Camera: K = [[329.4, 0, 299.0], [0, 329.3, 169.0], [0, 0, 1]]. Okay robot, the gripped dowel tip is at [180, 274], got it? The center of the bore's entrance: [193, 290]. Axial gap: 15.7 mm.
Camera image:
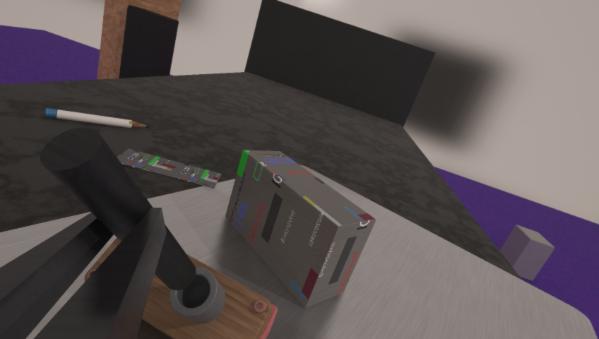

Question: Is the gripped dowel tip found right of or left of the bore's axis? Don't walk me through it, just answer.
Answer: left

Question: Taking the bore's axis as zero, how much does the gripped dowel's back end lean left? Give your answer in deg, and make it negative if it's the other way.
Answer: 2

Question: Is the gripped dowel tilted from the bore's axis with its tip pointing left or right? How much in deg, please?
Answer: right, 2°

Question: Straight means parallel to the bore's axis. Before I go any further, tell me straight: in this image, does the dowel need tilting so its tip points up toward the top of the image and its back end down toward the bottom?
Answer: Yes

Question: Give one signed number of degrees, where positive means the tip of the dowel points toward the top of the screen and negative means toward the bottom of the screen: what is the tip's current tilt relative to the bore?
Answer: -5

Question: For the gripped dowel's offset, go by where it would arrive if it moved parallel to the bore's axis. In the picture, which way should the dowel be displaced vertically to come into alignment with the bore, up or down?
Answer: Down

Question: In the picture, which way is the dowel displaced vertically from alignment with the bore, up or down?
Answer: Up
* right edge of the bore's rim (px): [209, 290]
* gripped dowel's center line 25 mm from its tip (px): [160, 251]
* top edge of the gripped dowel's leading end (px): [183, 259]
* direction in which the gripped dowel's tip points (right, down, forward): [0.02, 0.61, 0.79]
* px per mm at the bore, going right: 2.1
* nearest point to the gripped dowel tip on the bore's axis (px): [183, 282]
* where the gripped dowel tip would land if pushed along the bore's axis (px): [189, 283]
